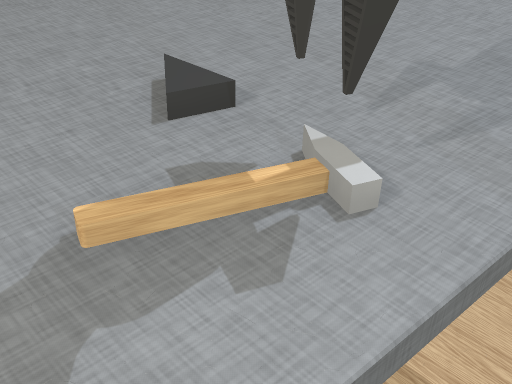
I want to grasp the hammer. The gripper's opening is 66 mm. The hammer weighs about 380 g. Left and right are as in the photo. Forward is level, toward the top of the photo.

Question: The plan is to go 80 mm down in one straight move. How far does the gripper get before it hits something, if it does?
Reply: About 55 mm
